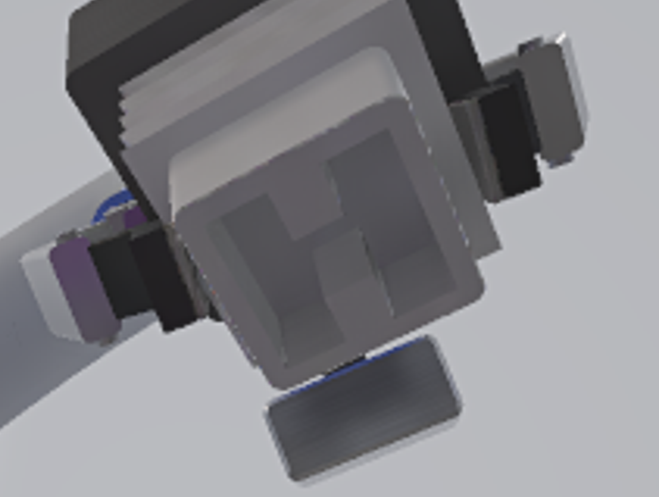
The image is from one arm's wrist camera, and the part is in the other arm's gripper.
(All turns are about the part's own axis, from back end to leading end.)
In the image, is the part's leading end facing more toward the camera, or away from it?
toward

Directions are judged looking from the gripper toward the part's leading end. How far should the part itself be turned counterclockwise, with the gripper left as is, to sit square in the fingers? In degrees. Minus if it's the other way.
9
